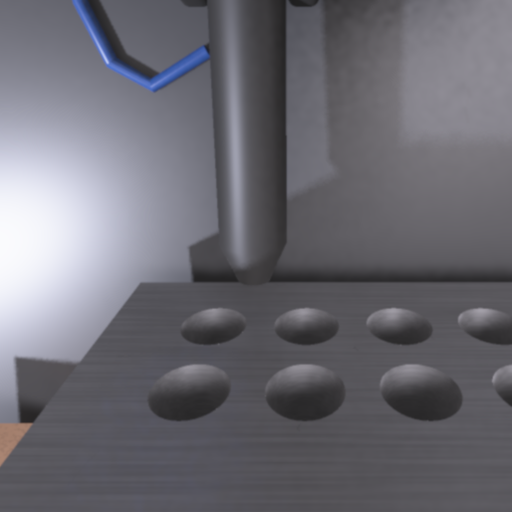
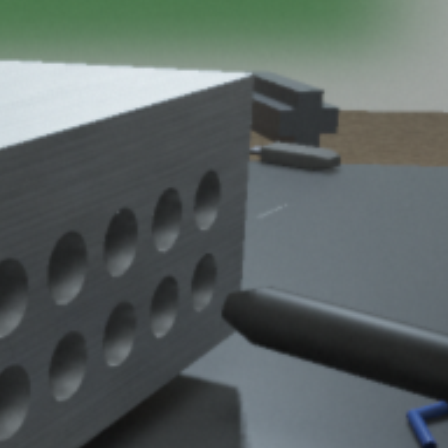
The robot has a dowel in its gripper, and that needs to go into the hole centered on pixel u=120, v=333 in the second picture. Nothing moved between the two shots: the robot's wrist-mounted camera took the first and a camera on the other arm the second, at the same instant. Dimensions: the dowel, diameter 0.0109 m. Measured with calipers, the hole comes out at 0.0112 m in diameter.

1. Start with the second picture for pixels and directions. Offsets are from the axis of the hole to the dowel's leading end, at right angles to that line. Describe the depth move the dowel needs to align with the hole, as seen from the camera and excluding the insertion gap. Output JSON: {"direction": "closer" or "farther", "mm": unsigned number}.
{"direction": "closer", "mm": 23.2}
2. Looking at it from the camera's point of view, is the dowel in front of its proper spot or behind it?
behind
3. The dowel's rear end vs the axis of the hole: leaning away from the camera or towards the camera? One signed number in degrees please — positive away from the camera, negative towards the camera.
1
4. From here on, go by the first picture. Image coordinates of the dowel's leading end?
[254, 279]
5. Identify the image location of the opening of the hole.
[399, 325]
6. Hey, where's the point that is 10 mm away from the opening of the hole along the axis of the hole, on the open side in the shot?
[403, 273]
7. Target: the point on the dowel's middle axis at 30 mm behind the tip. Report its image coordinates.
[249, 89]
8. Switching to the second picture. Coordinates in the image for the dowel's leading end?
[228, 306]
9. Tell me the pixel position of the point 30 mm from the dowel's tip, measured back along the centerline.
[394, 353]
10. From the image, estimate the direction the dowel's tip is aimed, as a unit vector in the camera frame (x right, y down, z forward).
[-0.79, -0.27, 0.55]
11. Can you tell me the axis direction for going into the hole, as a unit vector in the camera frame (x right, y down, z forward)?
[-0.80, -0.19, 0.56]
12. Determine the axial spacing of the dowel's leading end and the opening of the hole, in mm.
8.4 mm
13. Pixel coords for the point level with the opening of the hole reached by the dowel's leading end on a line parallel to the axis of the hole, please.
[186, 298]
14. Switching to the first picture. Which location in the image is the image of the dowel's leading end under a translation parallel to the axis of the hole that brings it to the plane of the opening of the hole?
[256, 322]
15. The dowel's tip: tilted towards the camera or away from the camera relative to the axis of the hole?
towards
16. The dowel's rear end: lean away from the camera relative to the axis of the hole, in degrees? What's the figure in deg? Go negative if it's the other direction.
5
